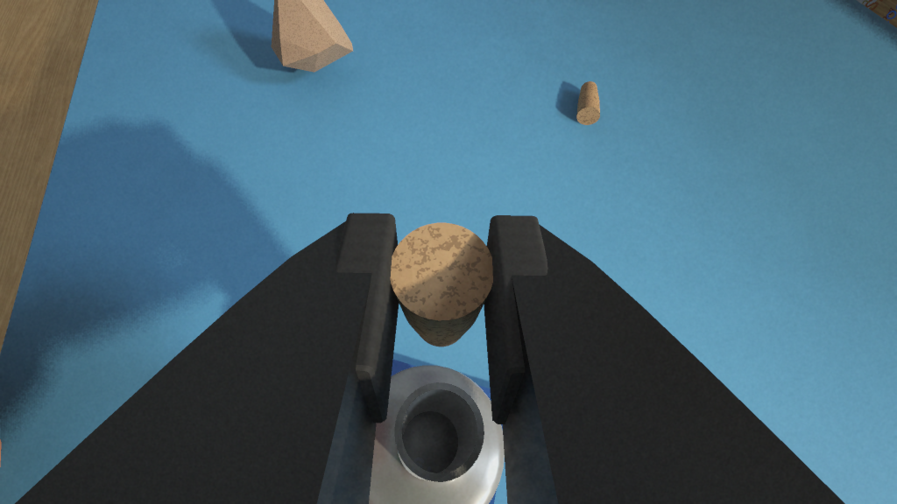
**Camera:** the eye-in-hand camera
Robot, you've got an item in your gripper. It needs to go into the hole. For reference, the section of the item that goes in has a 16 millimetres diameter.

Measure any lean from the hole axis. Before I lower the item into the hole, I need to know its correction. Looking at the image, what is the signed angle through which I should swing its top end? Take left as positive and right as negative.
-4°
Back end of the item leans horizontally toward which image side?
Left
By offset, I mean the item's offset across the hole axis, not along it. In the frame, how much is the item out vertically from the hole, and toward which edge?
24 mm, toward the top edge
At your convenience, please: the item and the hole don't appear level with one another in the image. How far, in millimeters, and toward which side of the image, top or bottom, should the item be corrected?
Toward the bottom, 24 mm
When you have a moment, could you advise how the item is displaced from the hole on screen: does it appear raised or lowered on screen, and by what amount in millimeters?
Raised, 24 mm
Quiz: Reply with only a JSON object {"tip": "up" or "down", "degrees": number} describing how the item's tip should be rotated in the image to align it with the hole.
{"tip": "down", "degrees": 6}
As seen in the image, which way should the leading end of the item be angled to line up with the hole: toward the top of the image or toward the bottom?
bottom
